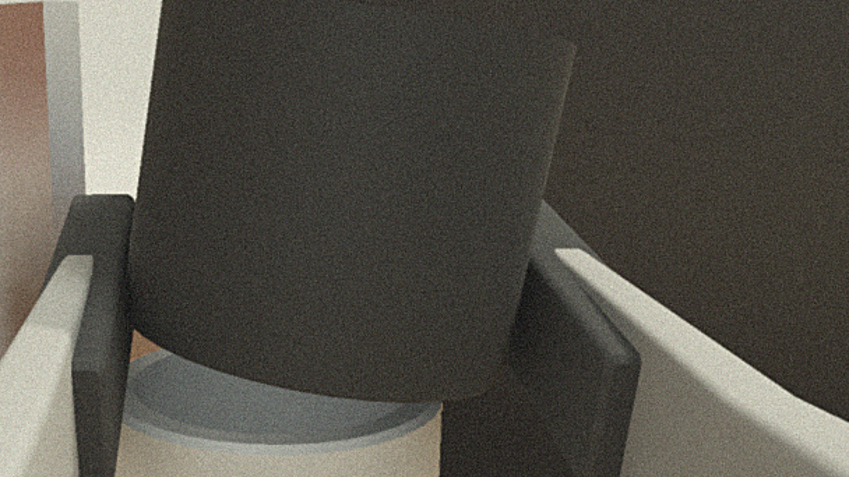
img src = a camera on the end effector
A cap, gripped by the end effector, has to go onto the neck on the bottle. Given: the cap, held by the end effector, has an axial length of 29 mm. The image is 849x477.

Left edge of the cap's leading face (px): (124, 302)

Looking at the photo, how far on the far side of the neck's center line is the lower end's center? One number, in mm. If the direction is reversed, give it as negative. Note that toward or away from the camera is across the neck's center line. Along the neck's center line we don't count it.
0.5
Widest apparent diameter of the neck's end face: 326 px
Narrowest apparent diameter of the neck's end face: 108 px
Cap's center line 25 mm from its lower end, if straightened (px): (311, 64)

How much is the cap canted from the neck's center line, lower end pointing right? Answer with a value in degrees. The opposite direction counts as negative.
-9
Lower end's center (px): (308, 333)
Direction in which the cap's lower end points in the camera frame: [-0.14, 0.97, 0.22]

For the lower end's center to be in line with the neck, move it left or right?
Left
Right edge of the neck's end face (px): (433, 384)
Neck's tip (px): (270, 381)

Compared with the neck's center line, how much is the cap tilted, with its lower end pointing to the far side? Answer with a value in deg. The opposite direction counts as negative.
-1
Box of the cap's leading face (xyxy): [121, 282, 501, 404]
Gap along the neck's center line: 4.7 mm
